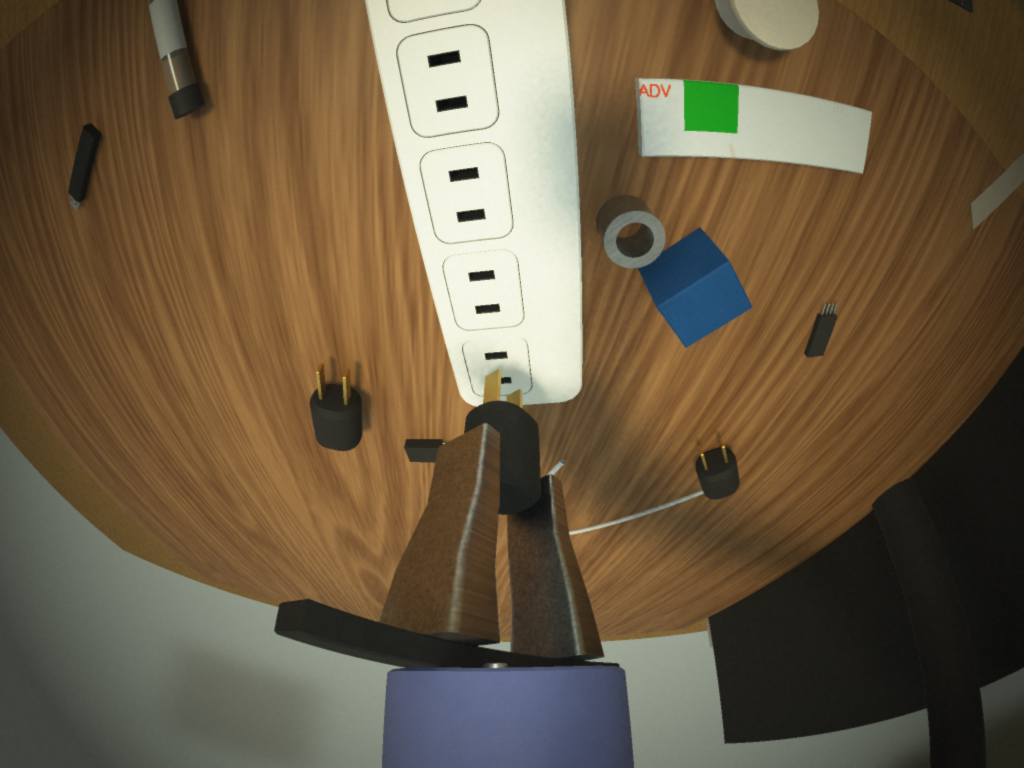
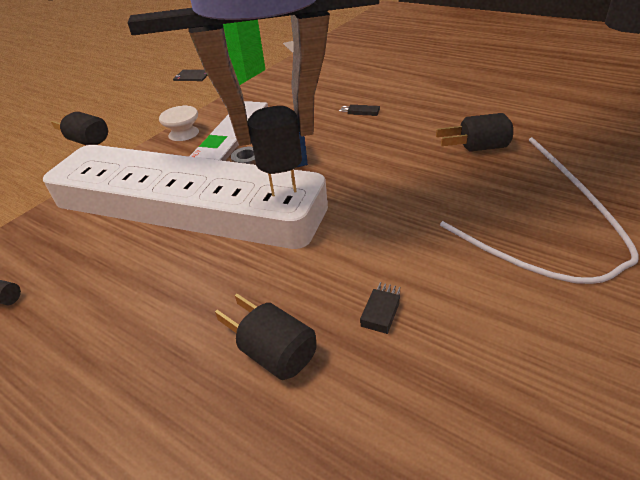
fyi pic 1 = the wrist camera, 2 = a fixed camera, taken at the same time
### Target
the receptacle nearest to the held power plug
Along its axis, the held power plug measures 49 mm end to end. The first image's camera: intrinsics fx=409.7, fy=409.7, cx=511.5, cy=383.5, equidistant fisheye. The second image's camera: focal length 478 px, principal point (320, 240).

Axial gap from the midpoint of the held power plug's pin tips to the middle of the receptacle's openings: 4.0 mm
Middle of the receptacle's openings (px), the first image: (498, 368)
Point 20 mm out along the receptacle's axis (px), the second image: (272, 169)
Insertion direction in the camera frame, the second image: [0.08, 0.75, 0.66]
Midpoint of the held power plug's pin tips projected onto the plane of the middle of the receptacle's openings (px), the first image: (504, 375)

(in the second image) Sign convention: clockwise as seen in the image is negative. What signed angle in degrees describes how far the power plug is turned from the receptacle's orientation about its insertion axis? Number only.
31
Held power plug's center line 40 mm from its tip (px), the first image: (500, 474)
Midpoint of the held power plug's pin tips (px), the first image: (504, 383)
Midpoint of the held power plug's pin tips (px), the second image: (283, 191)
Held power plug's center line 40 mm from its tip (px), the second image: (273, 129)
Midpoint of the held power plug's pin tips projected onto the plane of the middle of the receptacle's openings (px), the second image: (284, 197)
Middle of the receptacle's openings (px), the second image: (277, 198)

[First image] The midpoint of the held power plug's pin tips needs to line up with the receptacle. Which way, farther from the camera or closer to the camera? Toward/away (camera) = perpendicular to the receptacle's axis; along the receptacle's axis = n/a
Closer

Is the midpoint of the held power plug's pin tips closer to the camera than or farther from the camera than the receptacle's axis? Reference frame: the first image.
Farther
